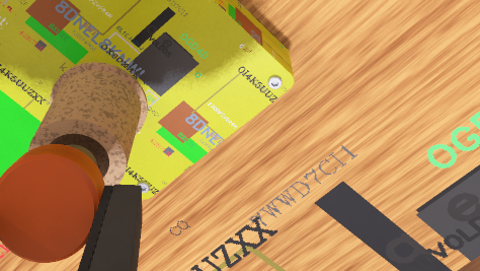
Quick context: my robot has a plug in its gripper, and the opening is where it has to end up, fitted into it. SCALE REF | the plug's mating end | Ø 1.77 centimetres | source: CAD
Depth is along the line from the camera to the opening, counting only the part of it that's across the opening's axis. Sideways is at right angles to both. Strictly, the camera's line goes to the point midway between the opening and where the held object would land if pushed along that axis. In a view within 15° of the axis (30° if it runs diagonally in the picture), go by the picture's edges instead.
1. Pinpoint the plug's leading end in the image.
[72, 170]
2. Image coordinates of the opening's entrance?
[77, 160]
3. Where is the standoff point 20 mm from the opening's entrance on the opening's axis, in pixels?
[55, 214]
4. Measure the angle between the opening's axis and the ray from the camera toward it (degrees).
42.3 degrees
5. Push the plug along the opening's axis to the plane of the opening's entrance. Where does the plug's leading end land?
[77, 158]
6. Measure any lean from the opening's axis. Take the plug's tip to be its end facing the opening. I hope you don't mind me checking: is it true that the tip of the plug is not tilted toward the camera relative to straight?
Yes
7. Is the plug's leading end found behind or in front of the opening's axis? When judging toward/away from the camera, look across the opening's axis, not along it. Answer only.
In front
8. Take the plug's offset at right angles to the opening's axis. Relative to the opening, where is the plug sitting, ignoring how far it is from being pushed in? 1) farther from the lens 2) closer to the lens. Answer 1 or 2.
2
